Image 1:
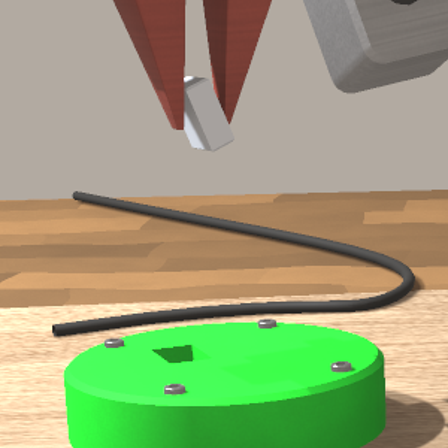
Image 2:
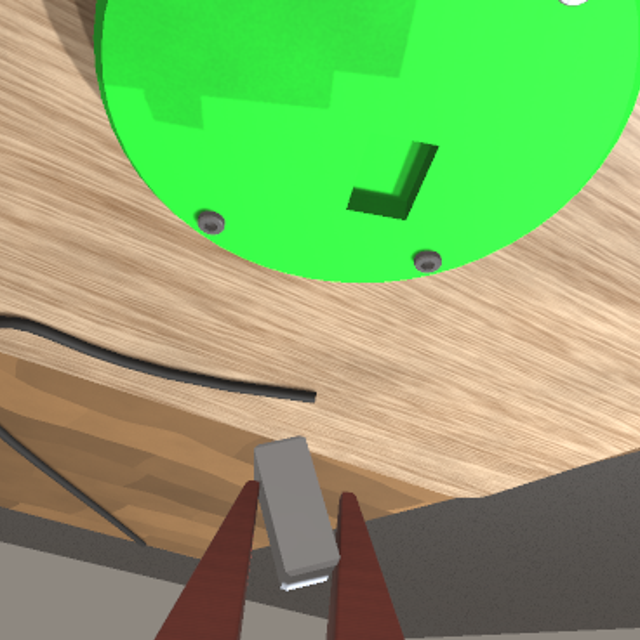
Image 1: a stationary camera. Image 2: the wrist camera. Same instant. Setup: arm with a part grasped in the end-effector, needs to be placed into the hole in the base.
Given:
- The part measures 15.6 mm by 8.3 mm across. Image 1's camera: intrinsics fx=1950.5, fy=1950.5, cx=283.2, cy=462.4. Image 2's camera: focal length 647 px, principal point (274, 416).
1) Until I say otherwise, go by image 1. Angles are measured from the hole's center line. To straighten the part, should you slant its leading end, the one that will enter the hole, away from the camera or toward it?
toward

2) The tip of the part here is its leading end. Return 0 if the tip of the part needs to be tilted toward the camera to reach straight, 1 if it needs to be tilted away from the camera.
0

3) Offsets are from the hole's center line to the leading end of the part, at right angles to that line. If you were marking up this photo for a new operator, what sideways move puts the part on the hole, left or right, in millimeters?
Left, 13.9 mm

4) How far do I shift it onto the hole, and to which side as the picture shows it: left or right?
13.9 mm to the left
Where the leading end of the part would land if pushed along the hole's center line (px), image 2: (311, 179)

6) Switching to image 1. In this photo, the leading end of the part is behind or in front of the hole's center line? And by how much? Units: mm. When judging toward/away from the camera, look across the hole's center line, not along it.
Behind, 8.4 mm
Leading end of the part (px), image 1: (214, 145)
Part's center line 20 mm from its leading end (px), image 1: (188, 85)
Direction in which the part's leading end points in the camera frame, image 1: [0.38, 0.84, 0.38]
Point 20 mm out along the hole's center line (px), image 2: (385, 256)
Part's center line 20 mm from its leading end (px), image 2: (308, 572)
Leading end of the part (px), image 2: (276, 455)
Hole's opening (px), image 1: (181, 353)
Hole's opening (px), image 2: (389, 179)
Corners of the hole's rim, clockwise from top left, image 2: (370, 132), (439, 145), (406, 220), (345, 209)
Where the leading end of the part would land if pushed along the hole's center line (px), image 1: (225, 345)

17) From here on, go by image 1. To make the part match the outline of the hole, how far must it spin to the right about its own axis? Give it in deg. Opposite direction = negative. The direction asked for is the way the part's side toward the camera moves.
-5
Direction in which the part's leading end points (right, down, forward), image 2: [-0.24, -0.89, 0.38]
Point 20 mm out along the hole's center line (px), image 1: (177, 290)

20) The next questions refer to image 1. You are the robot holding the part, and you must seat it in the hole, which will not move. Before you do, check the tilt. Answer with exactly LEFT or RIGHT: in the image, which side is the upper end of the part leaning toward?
LEFT

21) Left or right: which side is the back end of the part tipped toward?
Left
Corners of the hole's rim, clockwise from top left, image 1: (150, 349), (191, 344), (212, 358), (170, 363)

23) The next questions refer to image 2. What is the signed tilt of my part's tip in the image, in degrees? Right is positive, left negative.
-21°

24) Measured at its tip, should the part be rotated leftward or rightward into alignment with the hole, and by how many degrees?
Rightward, 21°
